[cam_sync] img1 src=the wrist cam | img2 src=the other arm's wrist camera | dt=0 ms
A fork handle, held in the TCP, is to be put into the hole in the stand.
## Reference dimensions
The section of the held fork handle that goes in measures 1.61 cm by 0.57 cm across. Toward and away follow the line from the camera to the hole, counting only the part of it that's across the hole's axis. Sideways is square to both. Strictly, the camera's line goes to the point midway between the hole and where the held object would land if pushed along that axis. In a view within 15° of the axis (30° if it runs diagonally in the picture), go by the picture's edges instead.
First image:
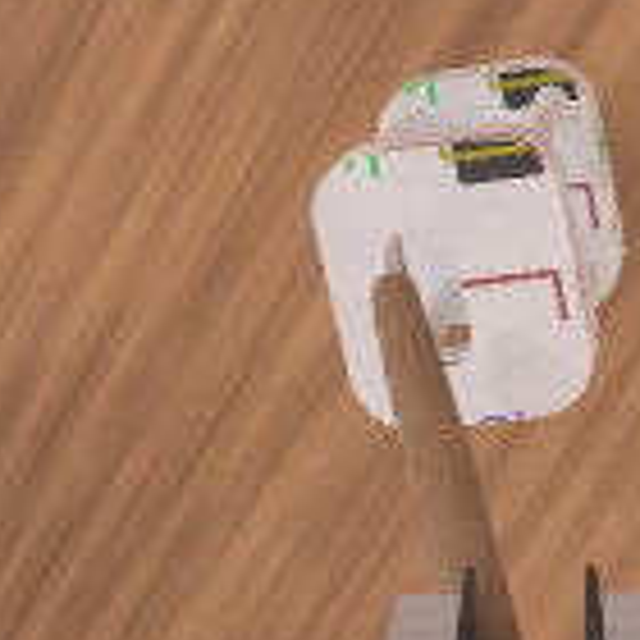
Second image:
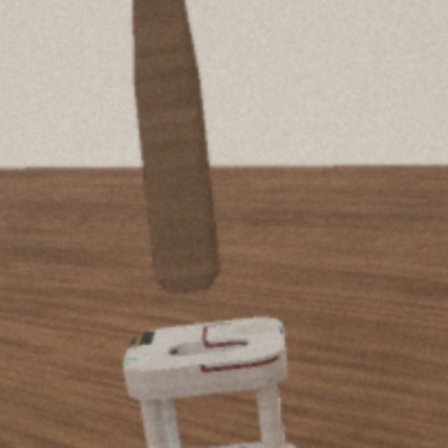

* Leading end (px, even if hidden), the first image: x=398, y=324
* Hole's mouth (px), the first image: x=427, y=299
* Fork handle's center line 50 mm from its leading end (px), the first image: x=452, y=514
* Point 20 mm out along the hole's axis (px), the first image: x=391, y=365
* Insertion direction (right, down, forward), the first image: [0.14, -0.24, 0.96]
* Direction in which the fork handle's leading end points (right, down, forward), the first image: [-0.19, -0.18, 0.97]
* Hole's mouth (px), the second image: x=208, y=346
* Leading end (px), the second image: x=189, y=291
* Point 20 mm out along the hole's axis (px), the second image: x=197, y=266
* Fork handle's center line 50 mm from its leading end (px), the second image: x=167, y=85
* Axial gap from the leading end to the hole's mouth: 14.2 mm
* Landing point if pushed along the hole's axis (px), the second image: x=197, y=347
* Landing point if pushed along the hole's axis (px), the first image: x=423, y=280
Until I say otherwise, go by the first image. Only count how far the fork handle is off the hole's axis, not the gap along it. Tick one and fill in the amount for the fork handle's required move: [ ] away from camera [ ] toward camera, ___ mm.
Away from camera, 2.1 mm
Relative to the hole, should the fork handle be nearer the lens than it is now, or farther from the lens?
Farther
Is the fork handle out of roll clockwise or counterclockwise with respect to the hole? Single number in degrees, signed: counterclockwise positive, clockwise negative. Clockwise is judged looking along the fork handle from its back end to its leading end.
-2
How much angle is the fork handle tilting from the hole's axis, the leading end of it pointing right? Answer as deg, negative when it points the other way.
-15
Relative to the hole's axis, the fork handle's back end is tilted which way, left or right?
Right
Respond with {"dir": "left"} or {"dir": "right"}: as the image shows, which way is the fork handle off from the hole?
{"dir": "left"}
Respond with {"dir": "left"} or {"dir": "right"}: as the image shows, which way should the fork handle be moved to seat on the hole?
{"dir": "right"}
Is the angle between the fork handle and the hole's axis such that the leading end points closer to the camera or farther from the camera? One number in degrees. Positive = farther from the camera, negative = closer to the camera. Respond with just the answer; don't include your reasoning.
12
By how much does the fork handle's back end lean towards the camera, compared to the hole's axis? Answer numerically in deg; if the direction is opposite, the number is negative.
12
